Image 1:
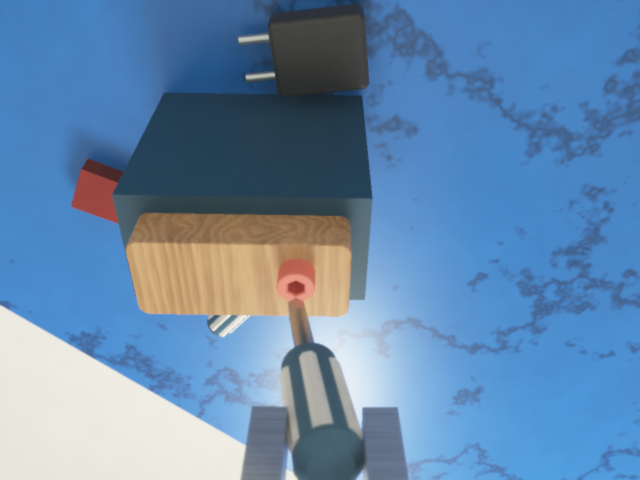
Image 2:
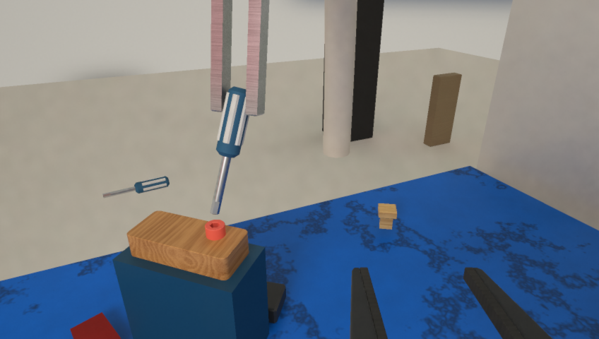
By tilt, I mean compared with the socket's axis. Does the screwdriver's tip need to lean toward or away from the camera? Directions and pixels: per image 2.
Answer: It needs to lean away from the camera.

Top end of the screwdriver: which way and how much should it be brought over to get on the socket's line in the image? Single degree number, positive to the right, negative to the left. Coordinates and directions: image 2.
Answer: -17°
